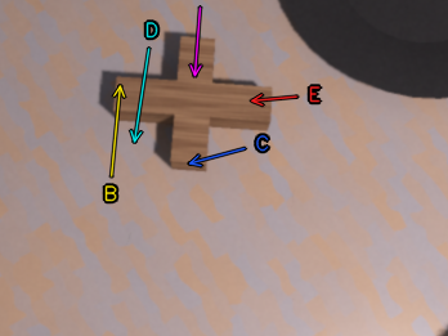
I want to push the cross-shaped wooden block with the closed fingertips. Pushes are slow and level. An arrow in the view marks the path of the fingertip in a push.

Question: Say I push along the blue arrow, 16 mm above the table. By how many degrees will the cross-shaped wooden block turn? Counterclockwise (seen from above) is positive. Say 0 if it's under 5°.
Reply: -21
